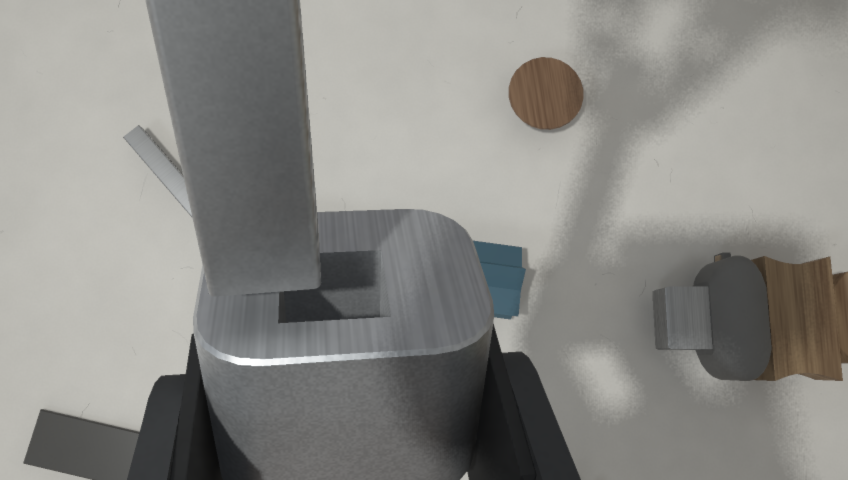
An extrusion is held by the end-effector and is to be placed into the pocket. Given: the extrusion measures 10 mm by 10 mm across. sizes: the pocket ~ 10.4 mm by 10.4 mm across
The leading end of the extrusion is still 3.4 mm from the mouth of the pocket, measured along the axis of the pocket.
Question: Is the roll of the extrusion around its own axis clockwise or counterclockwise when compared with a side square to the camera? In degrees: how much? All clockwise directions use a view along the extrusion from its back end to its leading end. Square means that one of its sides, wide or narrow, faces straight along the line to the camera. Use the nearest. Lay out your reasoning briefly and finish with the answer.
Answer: Across its leading end, its midline runs from (212, 261) to (319, 253)
Square to the camera, that would run from (212, 265) to (319, 250)
So it's rolled about 6° clockwise
=> 6° clockwise
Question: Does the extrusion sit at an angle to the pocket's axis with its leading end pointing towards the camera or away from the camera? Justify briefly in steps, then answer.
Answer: If it were straight, the extrusion would be seen about 53° from end-on
It's seen about 51° from end-on
Its back end leans 53 - 51 = 2° towards the camera, so its leading end points away from the camera
=> Away
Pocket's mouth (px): (333, 284)
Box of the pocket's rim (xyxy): [278, 250, 391, 323]
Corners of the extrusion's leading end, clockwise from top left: (216, 229), (318, 222), (321, 288), (207, 297)
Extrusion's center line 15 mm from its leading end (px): (246, 116)
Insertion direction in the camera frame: [-0.05, 0.81, 0.59]
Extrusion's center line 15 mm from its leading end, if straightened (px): (251, 113)
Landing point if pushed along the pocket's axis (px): (269, 284)
